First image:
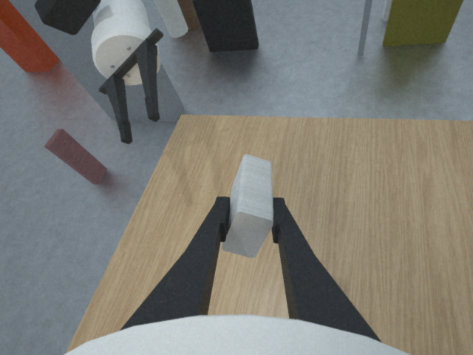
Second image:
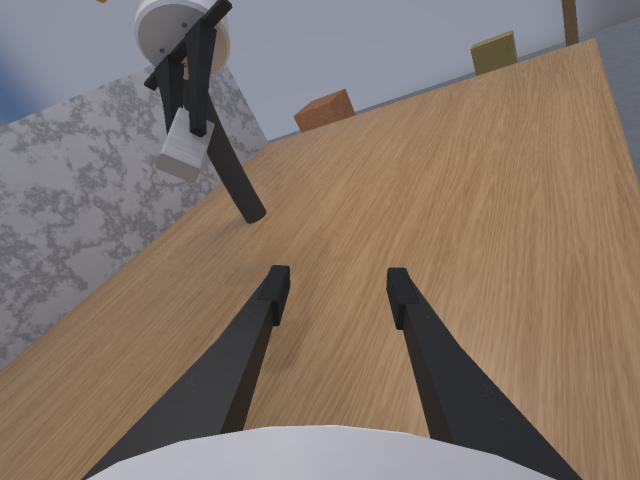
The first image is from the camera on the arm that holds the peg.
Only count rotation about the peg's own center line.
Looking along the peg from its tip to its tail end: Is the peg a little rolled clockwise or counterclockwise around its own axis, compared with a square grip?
counterclockwise

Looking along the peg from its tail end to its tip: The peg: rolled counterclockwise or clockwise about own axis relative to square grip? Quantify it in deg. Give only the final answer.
clockwise, 18°
